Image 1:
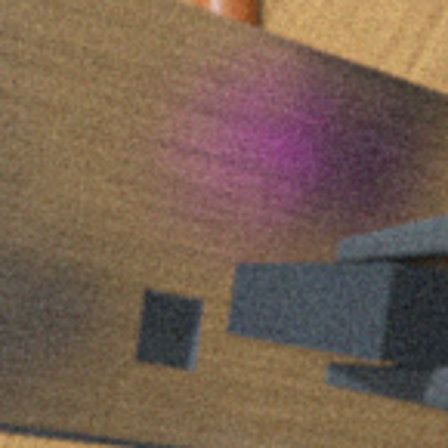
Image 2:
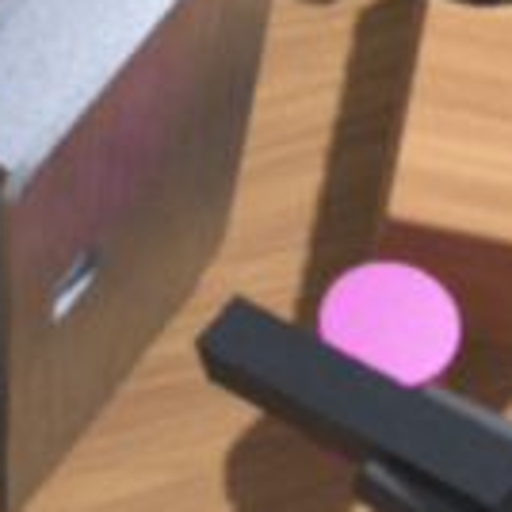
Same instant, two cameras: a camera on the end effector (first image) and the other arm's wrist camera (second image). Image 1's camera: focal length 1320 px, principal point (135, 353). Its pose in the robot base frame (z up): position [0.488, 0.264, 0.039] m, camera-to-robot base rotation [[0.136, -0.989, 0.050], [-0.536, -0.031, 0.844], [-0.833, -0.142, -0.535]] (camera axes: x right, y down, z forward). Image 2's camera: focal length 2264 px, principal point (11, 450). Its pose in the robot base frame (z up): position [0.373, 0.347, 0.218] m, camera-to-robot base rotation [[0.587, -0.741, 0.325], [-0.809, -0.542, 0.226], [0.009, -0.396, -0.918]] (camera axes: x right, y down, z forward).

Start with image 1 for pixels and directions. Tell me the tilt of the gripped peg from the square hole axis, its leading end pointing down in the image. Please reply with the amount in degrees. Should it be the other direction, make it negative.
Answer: -2

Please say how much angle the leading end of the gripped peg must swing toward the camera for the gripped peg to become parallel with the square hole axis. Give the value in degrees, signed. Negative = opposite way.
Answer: +19

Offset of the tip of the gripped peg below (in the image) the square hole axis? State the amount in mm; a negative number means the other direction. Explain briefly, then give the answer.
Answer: Leading end at (265, 302), square hole at (170, 330)
Gap along the axis ≈ 21.8 mm
Pushed straight in, it lands at (173, 302)
Its miss has a component of 27.8 px up in the image
Scale that way ≈ 6.79 px/mm
Offset = 27.8 / 6.79 = 4.1 mm
So: -4.1

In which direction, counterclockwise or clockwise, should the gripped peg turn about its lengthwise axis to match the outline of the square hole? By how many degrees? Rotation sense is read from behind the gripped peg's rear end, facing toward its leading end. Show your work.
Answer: Across its leading end, its midline runs from (260, 338) to (270, 266)
Matched to the square hole, that would run from (259, 337) to (271, 266)
So it's rolled about 2° counterclockwise
So: clockwise, 2°

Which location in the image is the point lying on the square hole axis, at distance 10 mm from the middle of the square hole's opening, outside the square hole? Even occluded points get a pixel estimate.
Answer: (209, 331)

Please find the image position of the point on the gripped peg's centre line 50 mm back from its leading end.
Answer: (430, 318)

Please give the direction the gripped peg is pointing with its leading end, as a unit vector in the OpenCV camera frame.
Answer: [-0.22, -0.07, 0.97]

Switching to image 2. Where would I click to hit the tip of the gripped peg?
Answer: (221, 336)

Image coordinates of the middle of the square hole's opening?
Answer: (78, 276)

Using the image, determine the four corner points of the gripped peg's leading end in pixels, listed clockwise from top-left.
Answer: (236, 293), (249, 332), (207, 380), (193, 341)

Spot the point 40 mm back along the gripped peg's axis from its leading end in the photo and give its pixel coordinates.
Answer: (454, 464)

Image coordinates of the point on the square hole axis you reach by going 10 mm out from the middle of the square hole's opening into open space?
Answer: (136, 313)

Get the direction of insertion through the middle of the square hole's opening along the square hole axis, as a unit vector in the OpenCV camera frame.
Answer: [-0.81, -0.54, 0.23]

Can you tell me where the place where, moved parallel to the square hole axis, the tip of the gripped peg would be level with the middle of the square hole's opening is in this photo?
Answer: (95, 256)

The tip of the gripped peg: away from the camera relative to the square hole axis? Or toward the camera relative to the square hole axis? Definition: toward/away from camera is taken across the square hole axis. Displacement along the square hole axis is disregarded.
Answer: away

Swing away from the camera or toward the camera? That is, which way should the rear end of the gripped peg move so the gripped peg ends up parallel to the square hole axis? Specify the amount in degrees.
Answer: away, 19°
